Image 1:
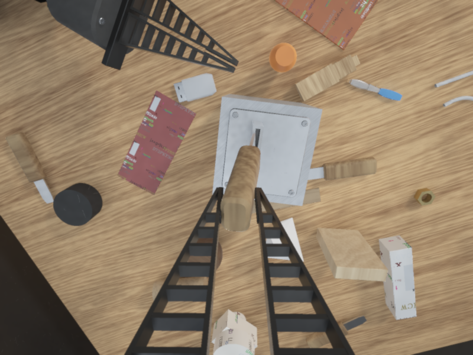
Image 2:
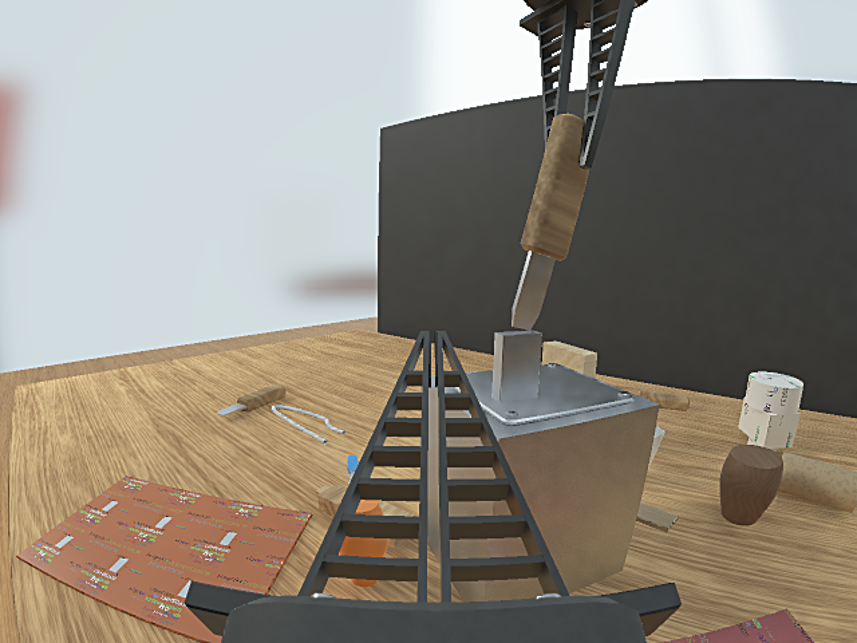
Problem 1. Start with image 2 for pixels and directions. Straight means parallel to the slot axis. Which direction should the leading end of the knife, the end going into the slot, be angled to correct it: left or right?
right

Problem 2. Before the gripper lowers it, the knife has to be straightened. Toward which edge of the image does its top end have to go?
Left

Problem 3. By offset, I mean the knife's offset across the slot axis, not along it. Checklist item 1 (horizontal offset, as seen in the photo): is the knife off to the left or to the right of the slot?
Right

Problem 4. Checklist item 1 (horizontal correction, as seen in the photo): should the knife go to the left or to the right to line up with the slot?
Left

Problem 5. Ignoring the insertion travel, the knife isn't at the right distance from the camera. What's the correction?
Move it farther from the camera.
